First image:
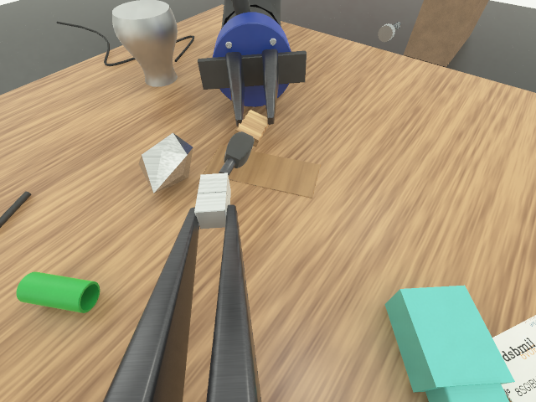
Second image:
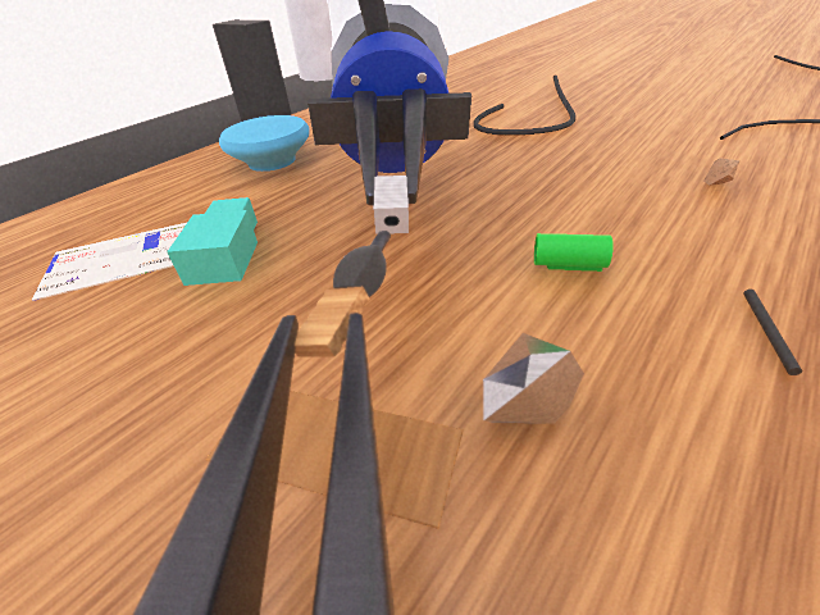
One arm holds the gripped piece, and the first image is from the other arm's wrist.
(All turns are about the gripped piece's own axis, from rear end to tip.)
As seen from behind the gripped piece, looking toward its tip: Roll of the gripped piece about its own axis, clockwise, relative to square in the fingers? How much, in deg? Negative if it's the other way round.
-21

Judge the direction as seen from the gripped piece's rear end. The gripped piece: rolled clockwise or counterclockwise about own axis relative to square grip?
Counterclockwise
